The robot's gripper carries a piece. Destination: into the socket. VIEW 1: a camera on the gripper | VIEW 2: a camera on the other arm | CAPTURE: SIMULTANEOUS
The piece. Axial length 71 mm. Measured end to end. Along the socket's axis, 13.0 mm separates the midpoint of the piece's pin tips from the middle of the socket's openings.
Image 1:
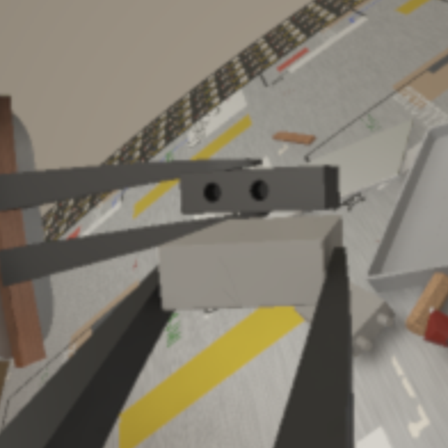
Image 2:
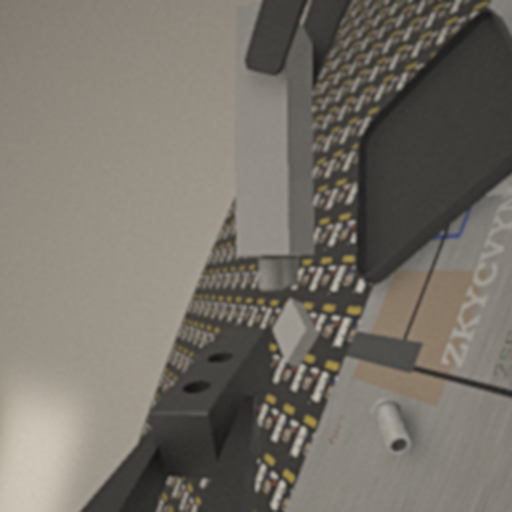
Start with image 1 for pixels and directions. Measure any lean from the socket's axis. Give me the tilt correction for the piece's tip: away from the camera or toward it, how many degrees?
Toward the camera, 12.4°
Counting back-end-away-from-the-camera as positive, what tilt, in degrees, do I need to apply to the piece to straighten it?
12.4 degrees
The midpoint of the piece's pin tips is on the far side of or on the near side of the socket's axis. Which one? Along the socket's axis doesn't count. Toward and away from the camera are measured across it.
Near side
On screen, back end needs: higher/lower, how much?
Higher, 2.3°
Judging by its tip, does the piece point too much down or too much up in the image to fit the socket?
up
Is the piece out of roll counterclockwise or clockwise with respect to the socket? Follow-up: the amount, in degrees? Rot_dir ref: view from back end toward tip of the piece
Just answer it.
0.3° counterclockwise
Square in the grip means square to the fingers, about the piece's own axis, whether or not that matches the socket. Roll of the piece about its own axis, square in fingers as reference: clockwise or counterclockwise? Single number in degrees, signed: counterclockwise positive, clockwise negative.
0.0
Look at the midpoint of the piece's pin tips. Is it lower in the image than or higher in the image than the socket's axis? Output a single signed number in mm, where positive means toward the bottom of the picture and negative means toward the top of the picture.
16.0
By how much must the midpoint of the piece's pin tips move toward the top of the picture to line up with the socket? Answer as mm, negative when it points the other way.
16.0
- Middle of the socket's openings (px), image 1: (235, 191)
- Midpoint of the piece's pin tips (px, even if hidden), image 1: (289, 236)
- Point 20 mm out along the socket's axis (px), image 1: (206, 194)
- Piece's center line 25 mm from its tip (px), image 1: (276, 246)
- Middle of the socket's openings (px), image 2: (209, 371)
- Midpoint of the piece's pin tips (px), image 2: (280, 287)
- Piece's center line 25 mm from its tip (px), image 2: (278, 190)
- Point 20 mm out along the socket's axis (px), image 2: (196, 288)
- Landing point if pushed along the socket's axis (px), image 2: (284, 335)
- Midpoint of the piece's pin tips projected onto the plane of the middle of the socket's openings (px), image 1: (304, 231)
